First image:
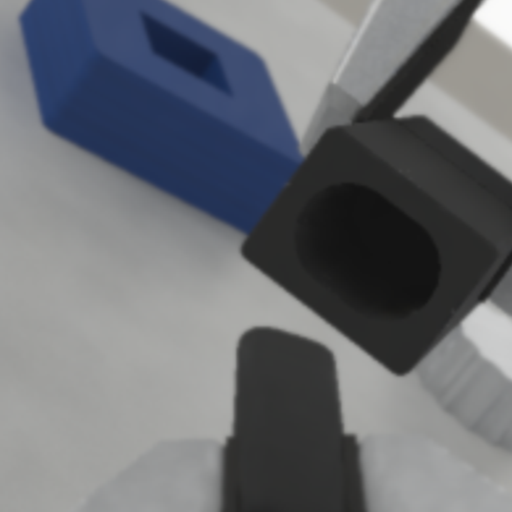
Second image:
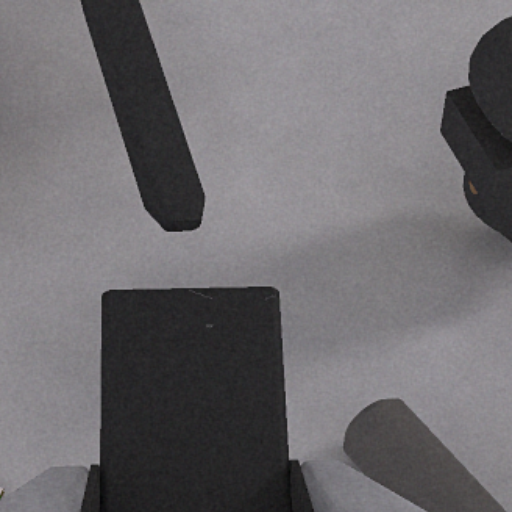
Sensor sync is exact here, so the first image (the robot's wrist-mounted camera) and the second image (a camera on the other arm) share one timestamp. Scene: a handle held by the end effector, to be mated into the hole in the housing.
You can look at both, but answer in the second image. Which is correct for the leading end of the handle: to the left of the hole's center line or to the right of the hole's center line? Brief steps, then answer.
Leading end at [182, 225], hole at [190, 320]
Gap along the axis ≈ 19.5 mm
Pushed straight in, it lands at [185, 351]
Its miss has a component of 6.3 px to the left
Scale that way ≈ 7.76 px/mm
Offset = 6.3 / 7.76 = 0.8 mm
Final answer: left

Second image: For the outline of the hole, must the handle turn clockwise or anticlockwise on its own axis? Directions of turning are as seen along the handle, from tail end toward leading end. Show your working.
Across its leading end, its midline runs from [164, 226] to [200, 225]
Matched to the hole, that would run from [163, 230] to [201, 221]
So it's rolled about 18° anticlockwise
Final answer: clockwise

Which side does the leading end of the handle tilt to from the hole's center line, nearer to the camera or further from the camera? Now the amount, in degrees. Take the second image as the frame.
further, 1°

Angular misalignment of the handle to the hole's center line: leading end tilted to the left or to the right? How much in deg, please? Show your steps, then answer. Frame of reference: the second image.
Leading end at [182, 225]
30 mm back along its center line: [128, 58]
If it were straight, that would be at [178, 54]
The difference has a component of 50.4 px to the left
At about 6.76 px/mm, that's 50.4 / 6.76 = 7.5 mm
Its tail end leans asin(7.5 / 30) = 14° that way, so its leading end points to the right
Final answer: right, 14°

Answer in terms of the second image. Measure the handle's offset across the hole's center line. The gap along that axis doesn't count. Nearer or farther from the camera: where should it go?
nearer

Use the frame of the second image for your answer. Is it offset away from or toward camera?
Away

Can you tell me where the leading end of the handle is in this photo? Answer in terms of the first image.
[286, 345]

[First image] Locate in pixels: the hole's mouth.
[367, 252]

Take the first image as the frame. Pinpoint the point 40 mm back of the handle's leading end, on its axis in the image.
[291, 488]

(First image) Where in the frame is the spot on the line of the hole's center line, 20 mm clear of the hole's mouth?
[330, 270]

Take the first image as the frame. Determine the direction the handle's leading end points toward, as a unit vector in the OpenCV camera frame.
[-0.03, -0.26, 0.96]

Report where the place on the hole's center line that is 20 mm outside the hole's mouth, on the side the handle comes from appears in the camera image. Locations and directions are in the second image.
[187, 188]

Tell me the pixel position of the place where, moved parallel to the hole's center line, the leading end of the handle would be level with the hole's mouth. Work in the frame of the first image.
[325, 320]

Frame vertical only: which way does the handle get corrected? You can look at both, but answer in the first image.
Toward the top

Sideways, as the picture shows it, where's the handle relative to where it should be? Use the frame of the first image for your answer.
Too far left

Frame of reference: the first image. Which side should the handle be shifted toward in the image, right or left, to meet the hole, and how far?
Right, 4.3 mm
